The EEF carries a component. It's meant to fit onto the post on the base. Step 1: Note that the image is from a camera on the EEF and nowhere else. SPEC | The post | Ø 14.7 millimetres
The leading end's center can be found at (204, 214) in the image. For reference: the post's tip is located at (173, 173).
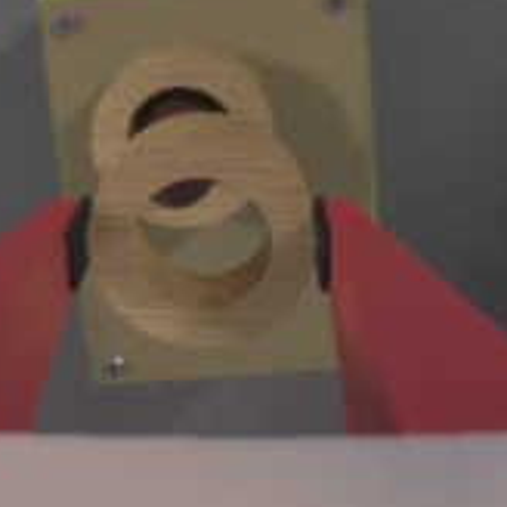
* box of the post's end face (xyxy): [144, 145, 203, 201]
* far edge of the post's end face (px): (168, 201)
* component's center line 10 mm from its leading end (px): (202, 235)
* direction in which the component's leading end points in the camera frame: [0.00, -0.35, 0.94]
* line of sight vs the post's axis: 17.8 degrees
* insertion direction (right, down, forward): [0.01, -0.35, 0.94]
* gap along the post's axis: 8 mm
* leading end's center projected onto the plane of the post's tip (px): (206, 199)
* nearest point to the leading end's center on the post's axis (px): (169, 187)
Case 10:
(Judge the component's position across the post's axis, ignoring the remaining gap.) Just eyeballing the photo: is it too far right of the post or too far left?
It's too far right.
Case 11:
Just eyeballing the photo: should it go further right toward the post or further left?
It should go further left.
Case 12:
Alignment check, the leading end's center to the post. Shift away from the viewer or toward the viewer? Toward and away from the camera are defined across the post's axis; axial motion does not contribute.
toward
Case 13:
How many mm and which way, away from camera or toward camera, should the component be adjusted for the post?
4 mm toward the camera.
